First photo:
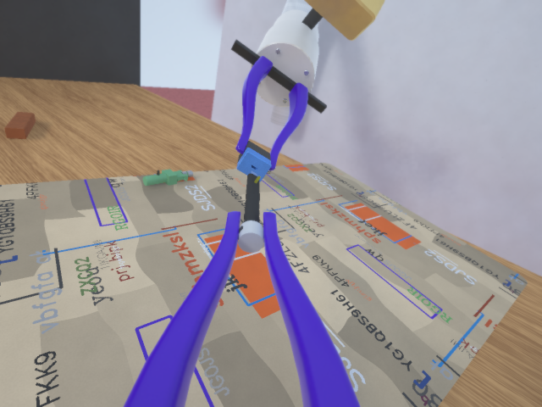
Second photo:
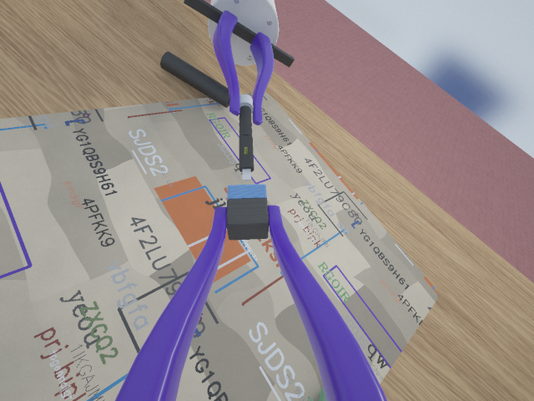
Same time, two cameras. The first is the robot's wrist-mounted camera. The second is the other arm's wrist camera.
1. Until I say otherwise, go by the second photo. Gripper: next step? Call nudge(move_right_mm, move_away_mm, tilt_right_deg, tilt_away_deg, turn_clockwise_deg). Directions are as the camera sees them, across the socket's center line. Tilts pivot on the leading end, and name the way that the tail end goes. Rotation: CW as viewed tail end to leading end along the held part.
nudge(0.0, 0.1, 0, 0, 0)
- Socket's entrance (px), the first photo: (253, 167)
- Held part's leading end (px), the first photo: (253, 172)
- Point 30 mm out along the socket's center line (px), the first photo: (253, 187)
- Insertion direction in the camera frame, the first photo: [-0.04, -0.51, 0.86]
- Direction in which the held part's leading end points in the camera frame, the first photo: [-0.04, -0.51, 0.86]
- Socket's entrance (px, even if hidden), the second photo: (247, 193)
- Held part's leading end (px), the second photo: (246, 180)
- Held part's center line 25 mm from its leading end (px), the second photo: (246, 148)
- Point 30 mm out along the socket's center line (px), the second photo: (246, 153)
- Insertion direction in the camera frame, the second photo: [0.06, 0.81, -0.59]
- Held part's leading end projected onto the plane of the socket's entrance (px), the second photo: (247, 193)
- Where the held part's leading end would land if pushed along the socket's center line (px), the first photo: (253, 167)
